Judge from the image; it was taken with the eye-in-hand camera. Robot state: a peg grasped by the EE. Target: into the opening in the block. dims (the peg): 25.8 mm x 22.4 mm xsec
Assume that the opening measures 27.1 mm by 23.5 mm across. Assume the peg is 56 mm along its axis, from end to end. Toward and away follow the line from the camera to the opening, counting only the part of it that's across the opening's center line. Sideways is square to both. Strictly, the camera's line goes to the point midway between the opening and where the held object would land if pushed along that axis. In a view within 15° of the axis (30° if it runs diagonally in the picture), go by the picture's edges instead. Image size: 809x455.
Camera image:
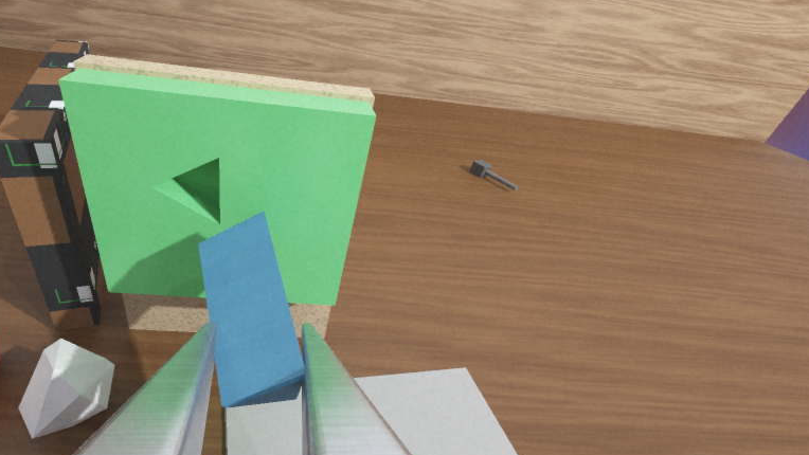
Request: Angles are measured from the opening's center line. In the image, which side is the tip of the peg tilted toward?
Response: Left
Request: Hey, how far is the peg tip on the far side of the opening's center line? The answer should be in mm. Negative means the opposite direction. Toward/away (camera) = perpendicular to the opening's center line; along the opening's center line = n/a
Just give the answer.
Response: 4.9
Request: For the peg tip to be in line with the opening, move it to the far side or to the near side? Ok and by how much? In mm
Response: 4.9 mm to the near side
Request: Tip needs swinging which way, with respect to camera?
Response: Away from the camera.
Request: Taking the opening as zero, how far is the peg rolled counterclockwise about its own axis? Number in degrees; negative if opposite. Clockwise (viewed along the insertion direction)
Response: 4
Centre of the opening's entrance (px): (197,191)
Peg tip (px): (242,235)
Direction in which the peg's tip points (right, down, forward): [-0.26, -0.82, 0.50]
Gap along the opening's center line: 12.1 mm
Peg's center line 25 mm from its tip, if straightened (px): (233,282)
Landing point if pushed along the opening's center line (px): (245,216)
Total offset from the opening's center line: 19.3 mm
